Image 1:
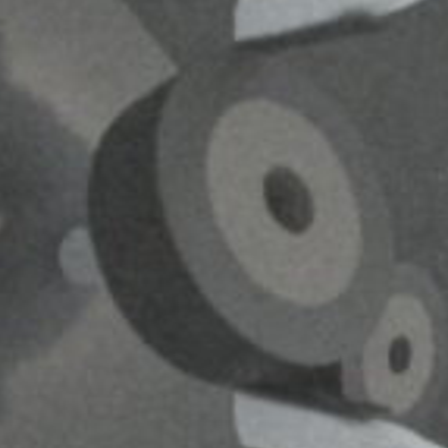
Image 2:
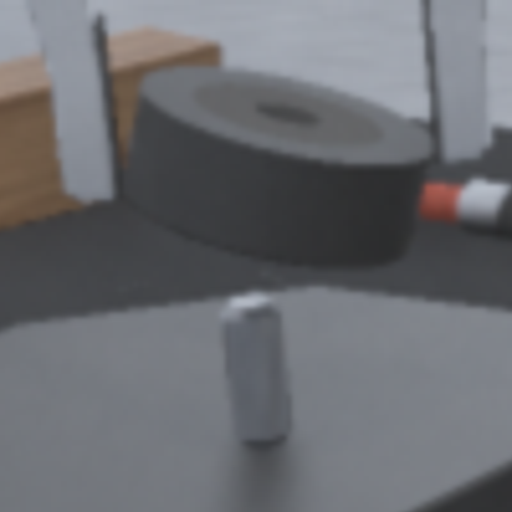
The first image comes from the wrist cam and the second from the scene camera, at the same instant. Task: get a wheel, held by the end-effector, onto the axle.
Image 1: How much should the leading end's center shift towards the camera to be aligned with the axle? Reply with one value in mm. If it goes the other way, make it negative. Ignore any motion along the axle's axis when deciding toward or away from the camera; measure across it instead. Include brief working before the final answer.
Image 1: leading end at [211, 235], axle at [156, 259]
Image 2: leading end at [265, 219], axle at [249, 301]
Let g be the gap along the axis, d the offset away from image 1's camera, and s the offset downward in image 1
s ≈ -3.8 mm
In image 1 it looks 8.2 mm out along the axis: 0.63 g + 0.78 d + 0.02 s = 8.2
In image 2 it looks 11.9 mm out along the axis: 0.96 g - 0.27 d + 0.03 s = 11.9
Solving: g = 12.6 mm, d = 0.4 mm
Answer: 0.4

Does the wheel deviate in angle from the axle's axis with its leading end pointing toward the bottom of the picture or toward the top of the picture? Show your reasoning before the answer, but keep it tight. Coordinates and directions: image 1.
Leading end at [211, 235]
10 mm back along its center line: [257, 214]
If it were straight, that would be at [259, 236]
The difference has a component of 21.9 px toward the top of the picture
At about 7.11 px/mm, that's 21.9 / 7.11 = 3.1 mm
Its back end leans asin(3.1 / 10) = 18° that way, so its leading end points toward the bottom of the picture
Answer: down

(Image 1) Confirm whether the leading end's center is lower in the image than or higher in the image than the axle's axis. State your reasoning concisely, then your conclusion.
Leading end at [211, 235], axle at [156, 259]
Gap along the axis ≈ 12.6 mm
Pushed straight on, it lands at [158, 235]
Its miss has a component of 24.1 px toward the top of the picture
Scale that way ≈ 6.32 px/mm
Offset = 24.1 / 6.32 = 3.8 mm
Answer: higher
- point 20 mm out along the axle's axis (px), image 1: [243, 263]
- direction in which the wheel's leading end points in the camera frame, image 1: [-0.71, 0.31, 0.64]
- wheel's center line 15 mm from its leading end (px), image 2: [286, 123]
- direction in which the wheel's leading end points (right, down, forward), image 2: [-0.19, 0.85, 0.49]
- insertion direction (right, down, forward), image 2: [0.12, 0.87, 0.47]
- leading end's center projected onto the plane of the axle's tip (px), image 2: [273, 299]
